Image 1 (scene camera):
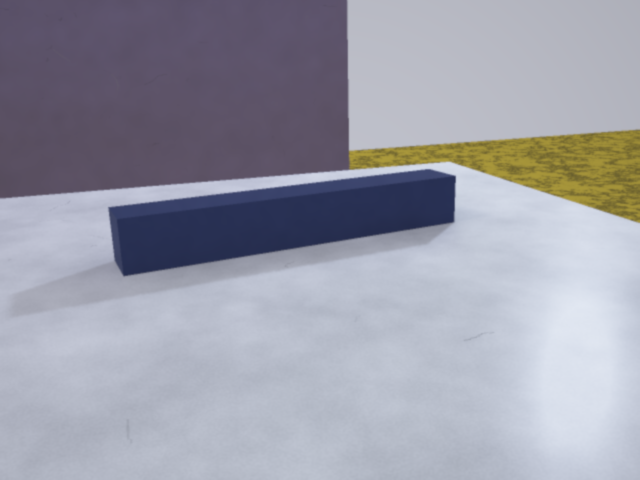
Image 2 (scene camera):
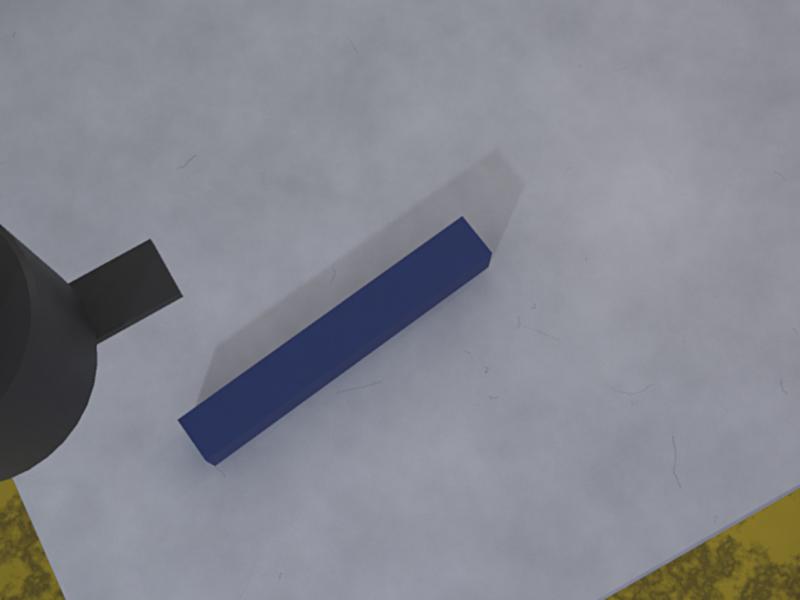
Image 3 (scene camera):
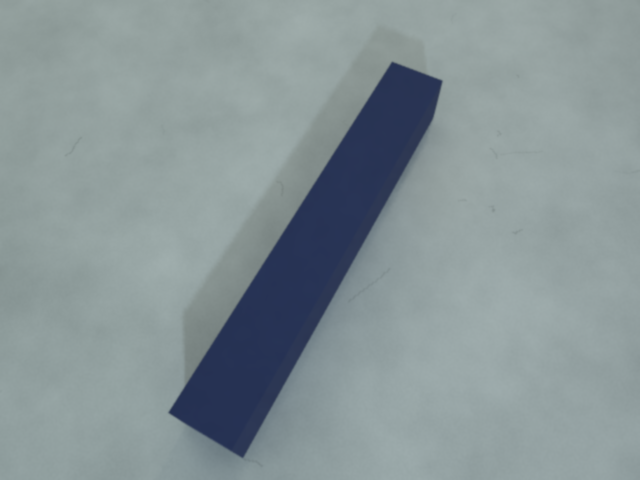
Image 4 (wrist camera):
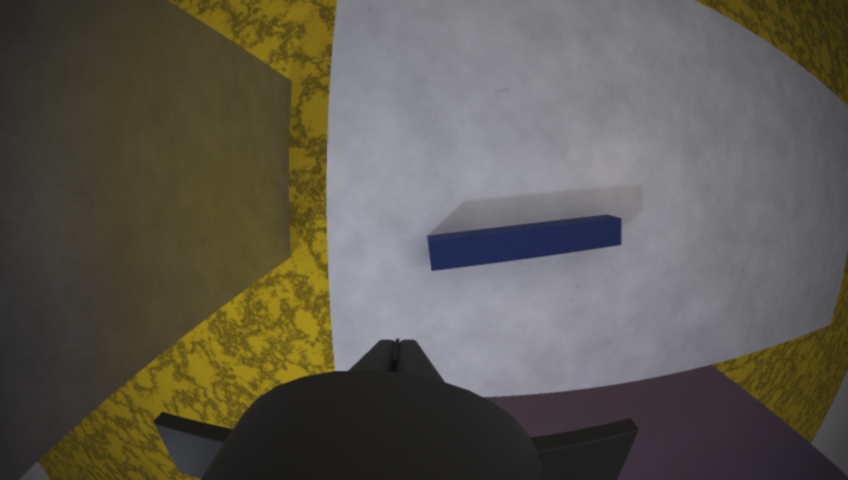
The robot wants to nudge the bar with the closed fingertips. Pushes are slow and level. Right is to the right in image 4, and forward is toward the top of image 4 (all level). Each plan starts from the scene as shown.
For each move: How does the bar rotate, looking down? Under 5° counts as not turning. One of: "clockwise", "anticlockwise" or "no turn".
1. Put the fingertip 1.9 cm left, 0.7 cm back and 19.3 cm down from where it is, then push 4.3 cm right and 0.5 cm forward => no turn
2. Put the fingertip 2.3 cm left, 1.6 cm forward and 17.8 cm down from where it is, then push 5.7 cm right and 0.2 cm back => no turn
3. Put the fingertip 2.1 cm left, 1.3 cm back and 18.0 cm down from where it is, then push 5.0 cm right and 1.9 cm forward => no turn
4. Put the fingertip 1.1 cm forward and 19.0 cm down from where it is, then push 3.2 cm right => no turn
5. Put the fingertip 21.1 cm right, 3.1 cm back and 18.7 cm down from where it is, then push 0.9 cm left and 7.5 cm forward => anticlockwise
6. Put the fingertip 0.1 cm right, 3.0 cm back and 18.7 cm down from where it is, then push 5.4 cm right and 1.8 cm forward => no turn
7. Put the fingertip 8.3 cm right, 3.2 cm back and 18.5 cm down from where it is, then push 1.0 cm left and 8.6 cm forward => clockwise
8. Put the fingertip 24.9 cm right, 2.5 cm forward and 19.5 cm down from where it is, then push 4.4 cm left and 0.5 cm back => no turn
